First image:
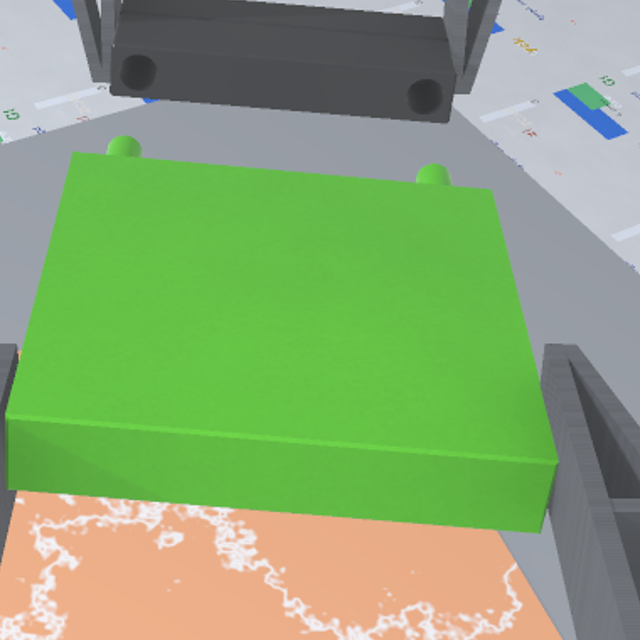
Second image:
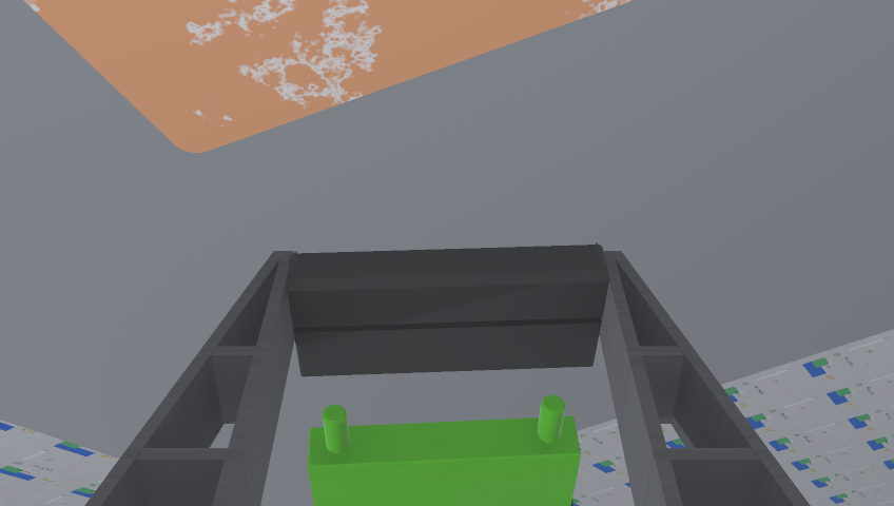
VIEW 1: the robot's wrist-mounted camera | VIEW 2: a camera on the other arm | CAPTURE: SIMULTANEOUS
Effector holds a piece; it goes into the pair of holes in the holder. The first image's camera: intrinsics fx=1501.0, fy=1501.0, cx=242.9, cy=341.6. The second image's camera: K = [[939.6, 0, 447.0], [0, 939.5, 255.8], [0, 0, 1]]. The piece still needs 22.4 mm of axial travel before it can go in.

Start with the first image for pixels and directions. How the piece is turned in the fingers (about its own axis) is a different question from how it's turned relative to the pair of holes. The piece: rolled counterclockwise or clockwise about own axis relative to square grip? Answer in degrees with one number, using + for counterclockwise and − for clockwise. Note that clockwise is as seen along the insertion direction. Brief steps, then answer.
Across its leading end, its midline runs from (108, 147) to (449, 178)
Square in the fingers, that would run from (108, 163) to (451, 163)
So it's rolled about 6° clockwise
Answer: -6

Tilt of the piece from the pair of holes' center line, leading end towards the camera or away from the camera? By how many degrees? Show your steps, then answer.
If it were straight, the piece would be seen about 27° from end-on
It's seen about 27° from end-on
Its rear end leans 27 - 27 = 0°
Answer: 0 deg

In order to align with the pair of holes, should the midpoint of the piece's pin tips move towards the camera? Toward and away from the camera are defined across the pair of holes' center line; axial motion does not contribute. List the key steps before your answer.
The first image: leading end at (279, 163), pair of holes at (282, 84)
The second image: leading end at (444, 408), pair of holes at (446, 354)
Let g be the gap along the axis, d the offset away from the first image's camera, and s the offset to the right in the first image
s ≈ -0.5 mm
In the first image it looks 11.9 mm out along the axis: 0.4 g + 0.91 d = 11.9
In the second image it looks 11.6 mm out along the axis: 0.63 g - 0.78 d + 0.02 s = 11.6
Solving: g = 22.4 mm, d = 3.2 mm
Answer: yes

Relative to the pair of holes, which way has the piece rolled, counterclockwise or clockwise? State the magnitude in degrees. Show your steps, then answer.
Across its leading end, its midline runs from (108, 147) to (449, 178)
Matched to the pair of holes, that would run from (108, 149) to (449, 177)
So it's rolled about 0°
Answer: 0 deg
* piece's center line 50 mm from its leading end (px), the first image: (279, 343)
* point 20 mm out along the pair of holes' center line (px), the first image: (282, 138)
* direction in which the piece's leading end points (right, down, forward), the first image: [0.02, -0.55, 0.83]
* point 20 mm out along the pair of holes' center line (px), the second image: (445, 413)
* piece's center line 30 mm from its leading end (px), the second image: (443, 481)
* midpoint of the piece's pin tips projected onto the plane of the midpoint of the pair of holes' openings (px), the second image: (445, 341)
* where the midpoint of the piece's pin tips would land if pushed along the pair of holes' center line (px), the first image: (279, 102)

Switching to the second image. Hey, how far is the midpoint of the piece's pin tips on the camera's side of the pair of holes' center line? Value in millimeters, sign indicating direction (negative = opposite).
-3.1

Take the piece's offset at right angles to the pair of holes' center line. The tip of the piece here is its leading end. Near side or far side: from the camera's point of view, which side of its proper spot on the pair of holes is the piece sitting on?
Far side
